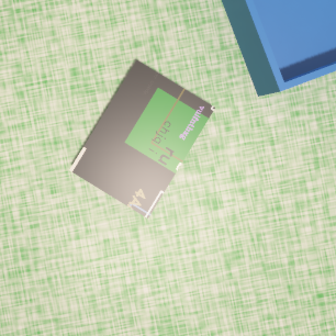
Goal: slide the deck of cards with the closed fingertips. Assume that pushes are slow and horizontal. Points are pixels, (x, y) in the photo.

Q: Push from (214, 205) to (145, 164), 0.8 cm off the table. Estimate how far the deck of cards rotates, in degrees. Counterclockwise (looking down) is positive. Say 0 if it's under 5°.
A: -22

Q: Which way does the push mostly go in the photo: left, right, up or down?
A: left
